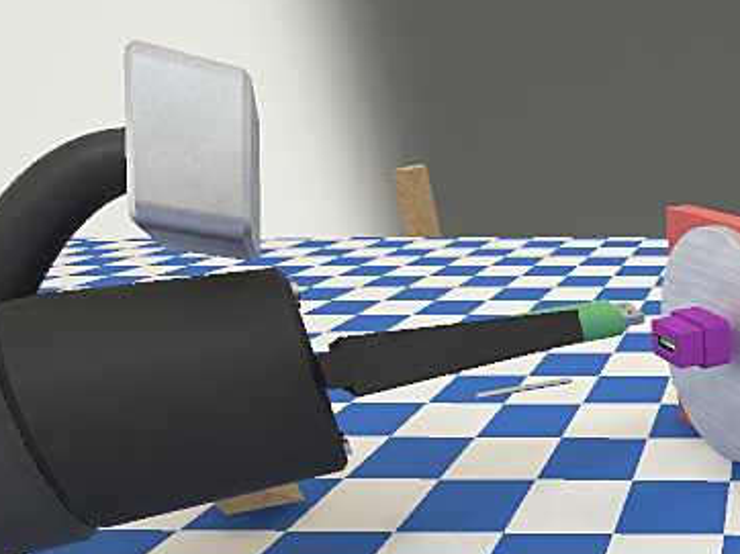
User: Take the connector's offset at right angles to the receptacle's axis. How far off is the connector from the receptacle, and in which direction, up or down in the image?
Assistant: 13.3 mm up
